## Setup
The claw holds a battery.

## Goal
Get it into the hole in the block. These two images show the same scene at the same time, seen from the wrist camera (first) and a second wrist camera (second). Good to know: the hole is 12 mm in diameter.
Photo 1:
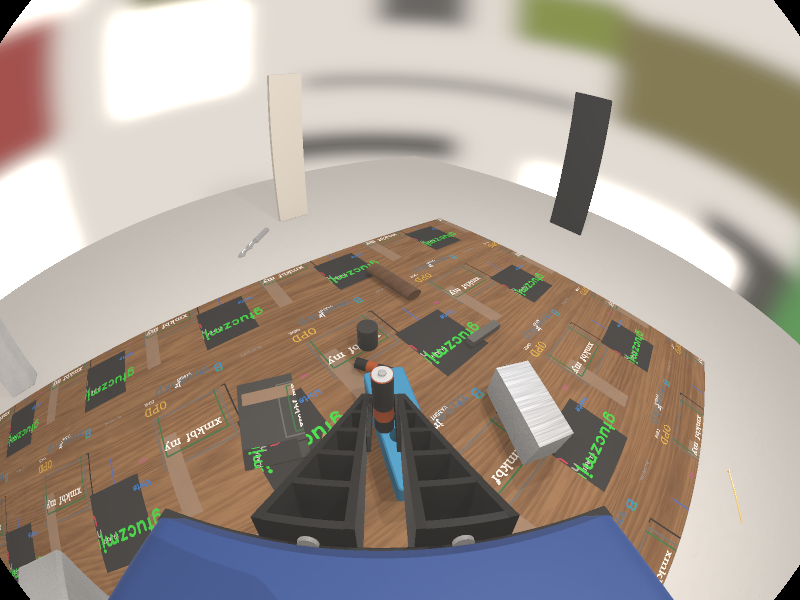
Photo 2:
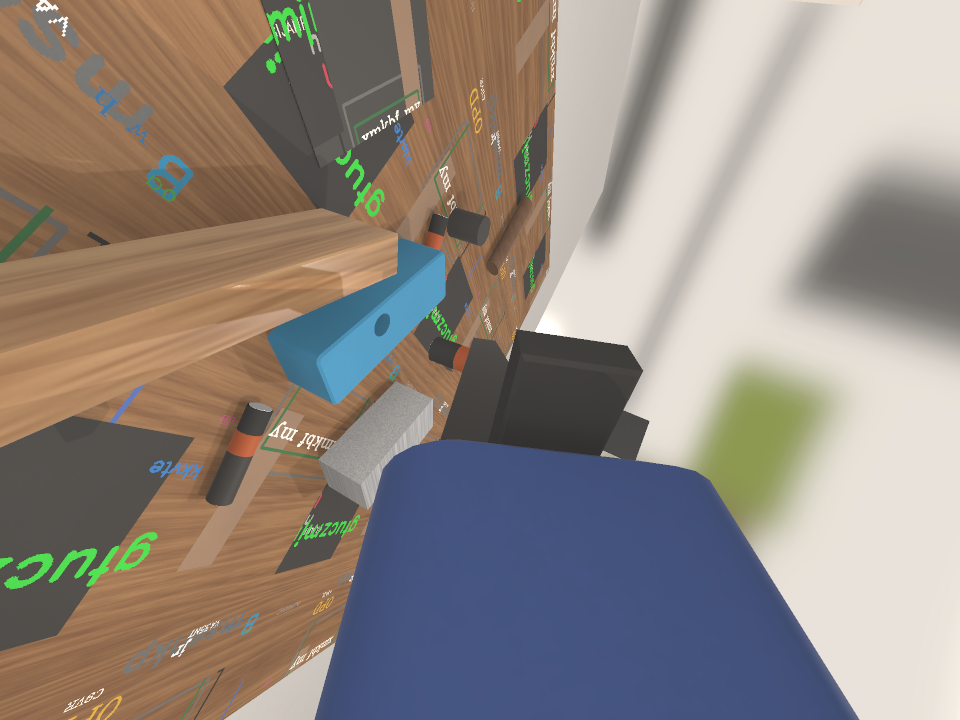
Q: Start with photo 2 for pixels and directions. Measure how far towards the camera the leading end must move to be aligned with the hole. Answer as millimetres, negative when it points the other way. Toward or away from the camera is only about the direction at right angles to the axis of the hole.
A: -16.3
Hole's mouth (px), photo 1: (398, 434)
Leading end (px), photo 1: (384, 425)
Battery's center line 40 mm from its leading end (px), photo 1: (382, 379)
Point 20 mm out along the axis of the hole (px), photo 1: (399, 420)
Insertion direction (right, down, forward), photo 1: [-0.05, 0.80, 0.60]
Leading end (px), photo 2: (434, 348)
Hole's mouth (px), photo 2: (382, 324)
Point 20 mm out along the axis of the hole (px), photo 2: (416, 339)
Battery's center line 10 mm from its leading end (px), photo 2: (455, 356)
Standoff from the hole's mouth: 37.3 mm
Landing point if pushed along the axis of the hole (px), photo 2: (363, 318)
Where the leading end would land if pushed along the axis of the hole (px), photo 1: (384, 452)
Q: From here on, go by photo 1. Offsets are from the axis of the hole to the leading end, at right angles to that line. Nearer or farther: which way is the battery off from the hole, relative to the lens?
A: Nearer
